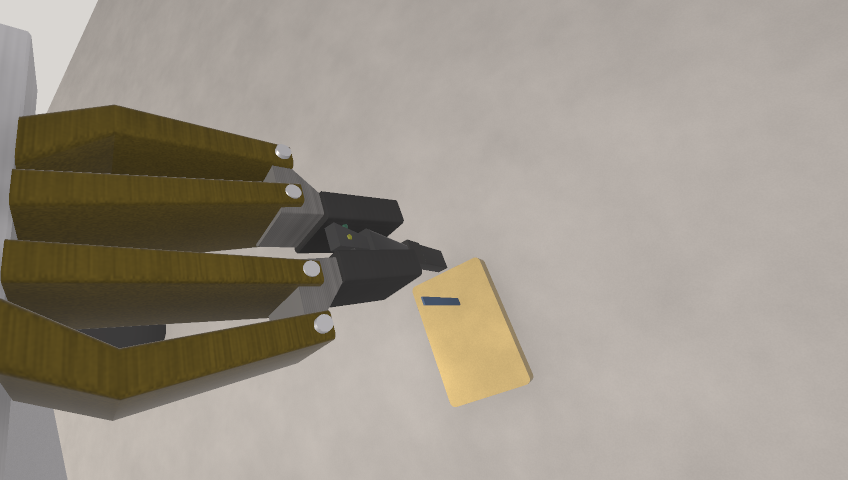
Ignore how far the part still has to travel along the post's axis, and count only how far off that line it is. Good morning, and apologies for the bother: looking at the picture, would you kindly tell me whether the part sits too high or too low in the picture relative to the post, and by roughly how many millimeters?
Too high, by 21.8 mm

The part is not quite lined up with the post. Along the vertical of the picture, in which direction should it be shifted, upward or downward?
Downward

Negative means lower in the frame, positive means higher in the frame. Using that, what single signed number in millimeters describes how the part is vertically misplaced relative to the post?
+21.8 mm

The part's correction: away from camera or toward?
Away from the camera.
